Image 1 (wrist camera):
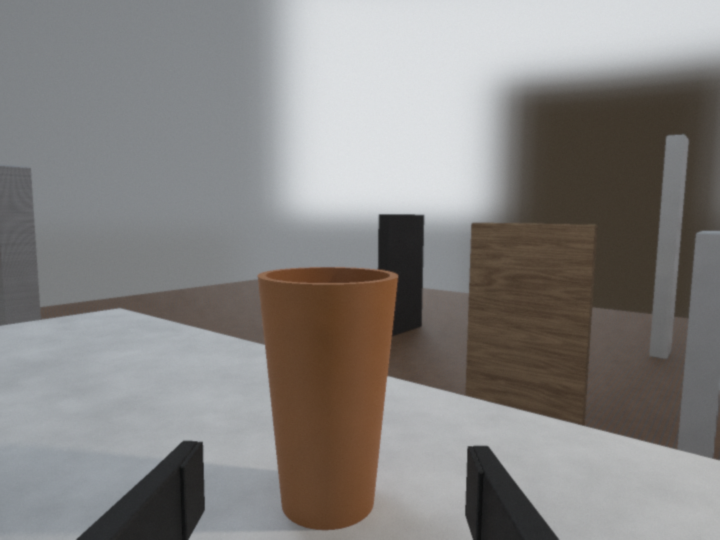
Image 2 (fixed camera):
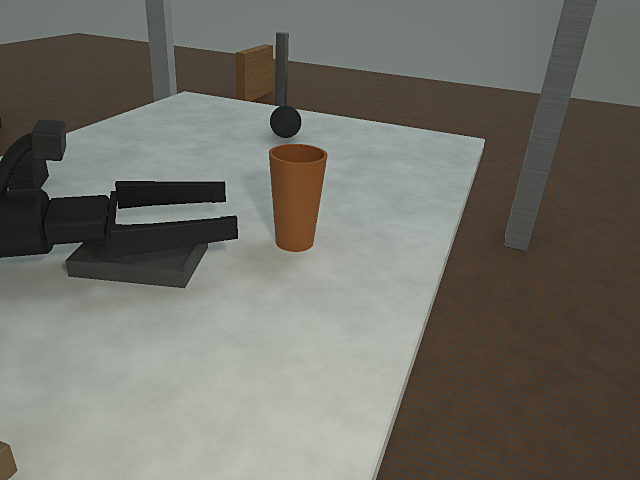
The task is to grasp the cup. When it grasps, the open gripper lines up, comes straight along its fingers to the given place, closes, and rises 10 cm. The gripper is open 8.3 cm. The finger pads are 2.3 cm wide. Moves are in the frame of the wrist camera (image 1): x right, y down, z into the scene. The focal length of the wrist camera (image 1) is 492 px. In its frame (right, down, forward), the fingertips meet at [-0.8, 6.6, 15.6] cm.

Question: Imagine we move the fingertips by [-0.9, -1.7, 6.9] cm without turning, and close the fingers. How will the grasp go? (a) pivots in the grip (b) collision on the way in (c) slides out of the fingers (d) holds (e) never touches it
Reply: d
